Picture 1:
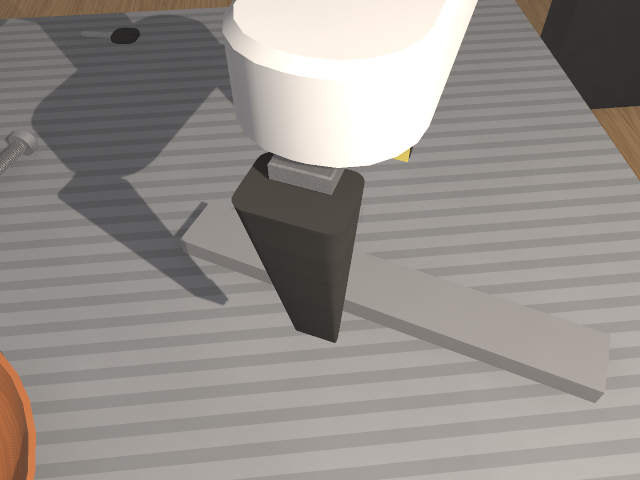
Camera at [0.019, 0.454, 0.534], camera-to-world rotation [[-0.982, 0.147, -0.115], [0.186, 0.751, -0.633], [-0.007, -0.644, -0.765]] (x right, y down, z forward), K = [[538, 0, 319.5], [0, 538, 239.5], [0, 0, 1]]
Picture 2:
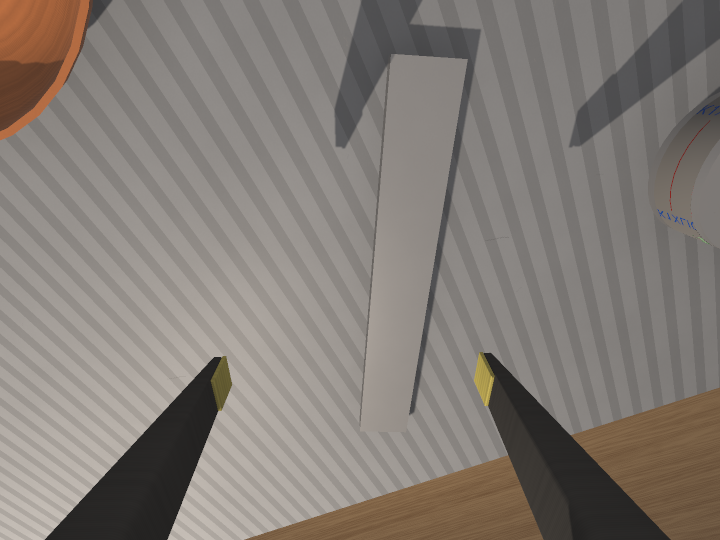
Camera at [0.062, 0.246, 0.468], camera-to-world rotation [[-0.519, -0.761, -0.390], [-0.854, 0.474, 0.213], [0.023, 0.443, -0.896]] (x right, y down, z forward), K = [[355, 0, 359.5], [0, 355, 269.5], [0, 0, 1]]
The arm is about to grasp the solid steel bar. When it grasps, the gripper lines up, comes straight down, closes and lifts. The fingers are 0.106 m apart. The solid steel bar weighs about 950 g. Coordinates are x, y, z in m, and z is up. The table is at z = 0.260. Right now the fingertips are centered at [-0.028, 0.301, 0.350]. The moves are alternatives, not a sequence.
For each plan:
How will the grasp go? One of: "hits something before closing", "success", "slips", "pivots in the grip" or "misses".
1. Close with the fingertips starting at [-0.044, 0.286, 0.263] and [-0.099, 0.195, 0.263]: hits something before closing
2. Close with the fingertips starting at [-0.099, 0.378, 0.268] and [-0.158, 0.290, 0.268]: pivots in the grip
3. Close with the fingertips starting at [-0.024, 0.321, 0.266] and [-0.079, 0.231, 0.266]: success
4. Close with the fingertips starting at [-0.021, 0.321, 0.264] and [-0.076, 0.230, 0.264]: success
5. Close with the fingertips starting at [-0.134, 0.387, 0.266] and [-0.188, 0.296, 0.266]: pivots in the grip
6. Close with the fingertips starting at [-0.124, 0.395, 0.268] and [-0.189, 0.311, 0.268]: pivots in the grip
